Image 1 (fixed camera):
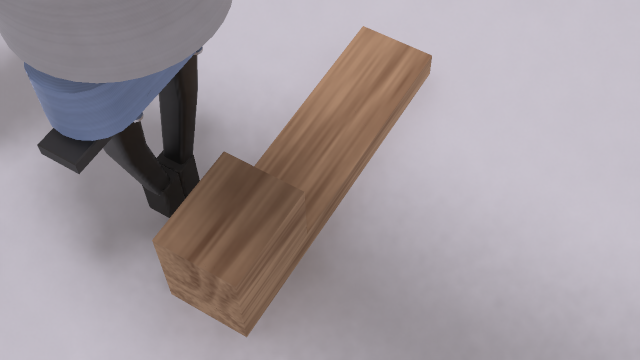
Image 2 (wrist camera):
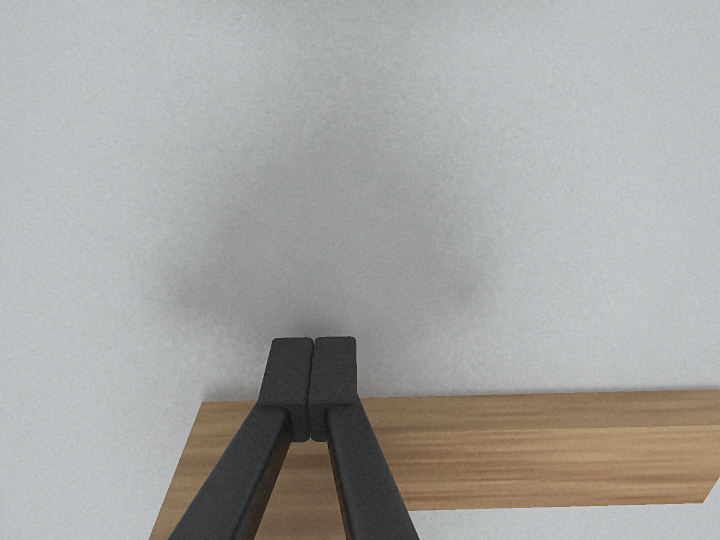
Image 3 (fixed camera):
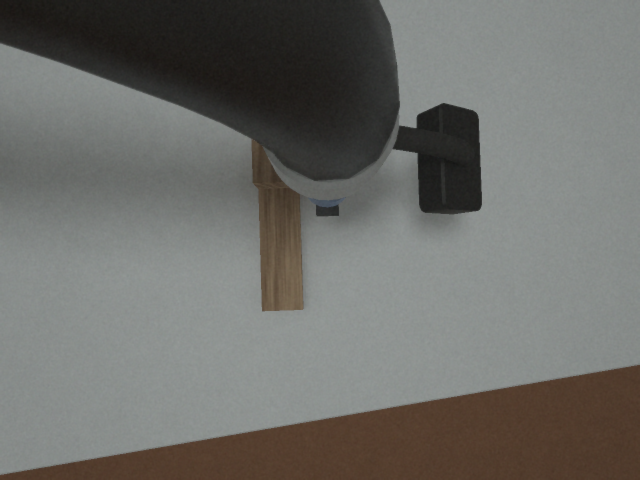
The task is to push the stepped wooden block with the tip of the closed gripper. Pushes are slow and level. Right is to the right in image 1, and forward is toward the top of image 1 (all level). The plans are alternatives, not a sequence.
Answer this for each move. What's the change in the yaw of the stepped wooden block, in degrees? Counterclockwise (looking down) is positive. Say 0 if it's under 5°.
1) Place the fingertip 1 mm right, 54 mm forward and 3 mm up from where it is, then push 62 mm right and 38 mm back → -23
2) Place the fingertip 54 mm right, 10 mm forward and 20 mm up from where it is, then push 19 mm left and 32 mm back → 0
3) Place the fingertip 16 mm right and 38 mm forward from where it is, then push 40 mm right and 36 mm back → -18
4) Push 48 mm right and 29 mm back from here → 22
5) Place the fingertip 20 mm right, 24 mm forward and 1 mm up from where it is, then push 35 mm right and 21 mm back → -14
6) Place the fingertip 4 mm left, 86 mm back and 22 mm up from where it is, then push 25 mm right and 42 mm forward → 0
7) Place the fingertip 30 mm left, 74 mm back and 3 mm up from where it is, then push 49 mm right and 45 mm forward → 0
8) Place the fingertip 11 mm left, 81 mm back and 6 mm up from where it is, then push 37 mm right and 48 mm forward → 0
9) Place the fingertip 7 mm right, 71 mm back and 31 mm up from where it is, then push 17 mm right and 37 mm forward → 0
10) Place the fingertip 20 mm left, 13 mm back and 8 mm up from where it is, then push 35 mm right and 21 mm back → 9
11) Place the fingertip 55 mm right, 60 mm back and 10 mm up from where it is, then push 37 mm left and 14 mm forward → -18
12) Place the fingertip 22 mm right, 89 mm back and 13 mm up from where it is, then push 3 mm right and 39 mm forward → 0
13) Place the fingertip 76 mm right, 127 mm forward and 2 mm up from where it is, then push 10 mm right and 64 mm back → -14
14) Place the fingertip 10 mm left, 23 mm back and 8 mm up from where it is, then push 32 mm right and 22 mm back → 16
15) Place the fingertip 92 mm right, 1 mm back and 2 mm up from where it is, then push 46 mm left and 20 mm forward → 29
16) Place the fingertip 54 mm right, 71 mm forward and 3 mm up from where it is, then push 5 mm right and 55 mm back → -21
